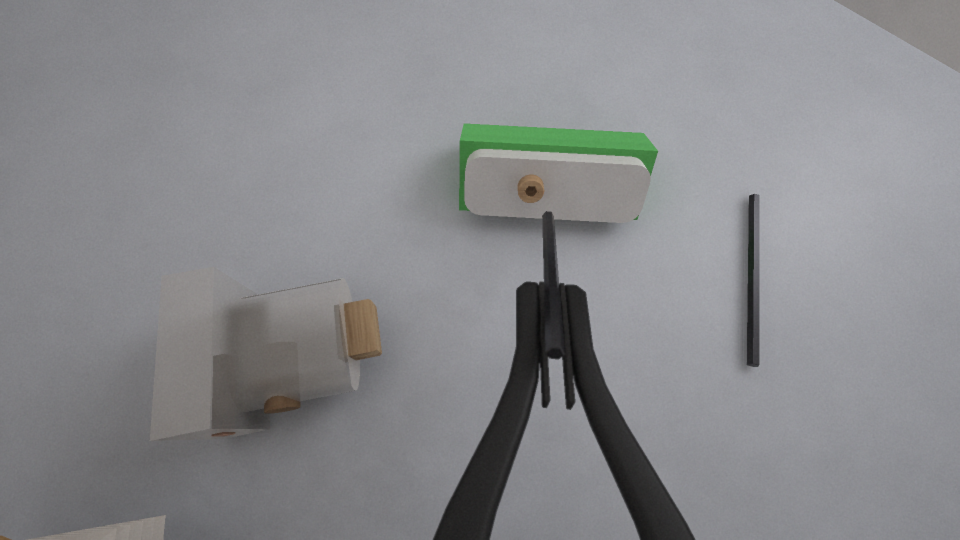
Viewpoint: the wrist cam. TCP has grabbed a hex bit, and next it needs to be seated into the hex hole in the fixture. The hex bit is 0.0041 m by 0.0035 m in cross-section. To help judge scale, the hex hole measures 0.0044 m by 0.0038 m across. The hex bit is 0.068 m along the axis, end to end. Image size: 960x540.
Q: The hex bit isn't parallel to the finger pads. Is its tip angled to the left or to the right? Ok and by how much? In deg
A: right, 4°
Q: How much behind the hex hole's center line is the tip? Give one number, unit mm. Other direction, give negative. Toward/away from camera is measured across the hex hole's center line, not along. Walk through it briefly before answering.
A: Tip at [548, 215], hex hole at [531, 191]
Gap along the axis ≈ 5.1 mm
Pushed straight in, it lands at [546, 208]
Its miss has a component of 19.3 px away from the viewer
Scale that way ≈ 2.55 px/mm
Offset = 19.3 / 2.55 = 7.6 mm
Answer: 7.6
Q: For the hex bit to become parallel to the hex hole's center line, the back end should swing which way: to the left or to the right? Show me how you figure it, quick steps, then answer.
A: Tip at [548, 215]
50 mm back along its center line: [552, 303]
If it were straight, that would be at [565, 314]
The difference has a component of 11.1 px to the left
At about 4.1 px/mm, that's 11.1 / 4.1 = 2.7 mm
Its back end leans asin(2.7 / 50) = 3° that way, so its tip points to the right
Answer: right
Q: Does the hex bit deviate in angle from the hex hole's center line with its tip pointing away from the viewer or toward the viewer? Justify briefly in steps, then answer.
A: Tip at [548, 215]
50 mm back along its center line: [552, 303]
If it were straight, that would be at [565, 314]
The difference has a component of 12.5 px toward the viewer
At about 3.0 px/mm, that's 12.5 / 3.0 = 4.2 mm
Its back end leans asin(4.2 / 50) = 5° that way, so its tip points away from the viewer
Answer: away
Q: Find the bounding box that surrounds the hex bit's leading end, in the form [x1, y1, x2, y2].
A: [542, 210, 553, 220]
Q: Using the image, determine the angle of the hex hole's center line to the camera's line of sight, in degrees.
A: 26°
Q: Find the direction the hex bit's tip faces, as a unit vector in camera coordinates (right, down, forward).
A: [0.11, -0.54, 0.84]
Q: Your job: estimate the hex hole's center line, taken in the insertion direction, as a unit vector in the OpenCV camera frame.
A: [0.04, -0.60, 0.80]
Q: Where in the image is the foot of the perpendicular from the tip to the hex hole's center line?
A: [531, 198]
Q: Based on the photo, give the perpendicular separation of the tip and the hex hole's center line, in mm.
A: 8.8 mm
